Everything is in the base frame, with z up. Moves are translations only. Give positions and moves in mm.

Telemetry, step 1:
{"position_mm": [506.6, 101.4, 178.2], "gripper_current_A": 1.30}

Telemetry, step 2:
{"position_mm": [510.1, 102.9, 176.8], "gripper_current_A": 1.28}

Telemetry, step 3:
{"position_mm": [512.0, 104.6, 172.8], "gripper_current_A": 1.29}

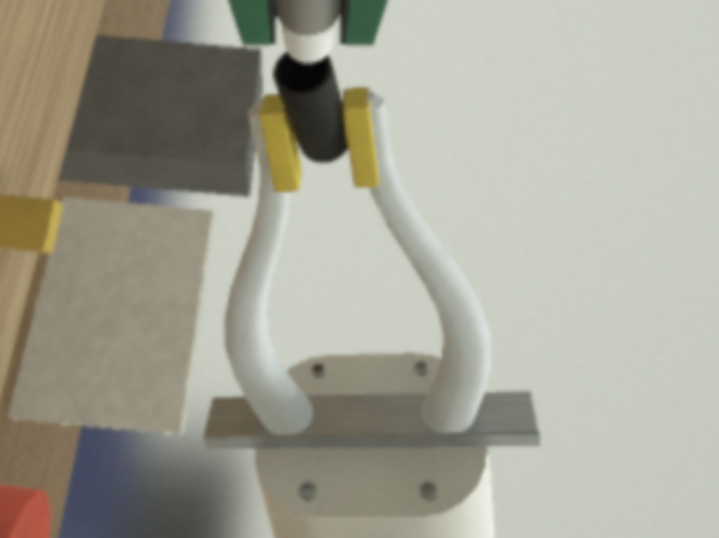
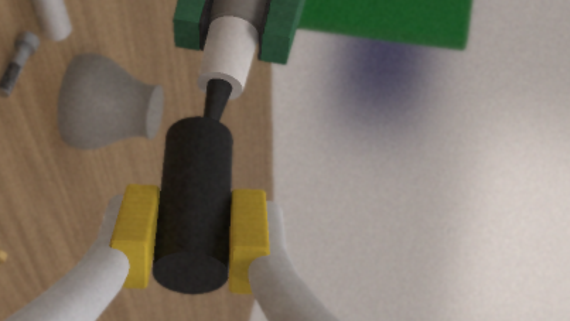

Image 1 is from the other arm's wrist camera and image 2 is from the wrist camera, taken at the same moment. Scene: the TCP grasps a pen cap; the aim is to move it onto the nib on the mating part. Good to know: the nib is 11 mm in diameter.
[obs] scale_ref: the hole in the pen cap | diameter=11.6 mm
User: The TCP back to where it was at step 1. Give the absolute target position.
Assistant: [506.6, 101.4, 178.2]
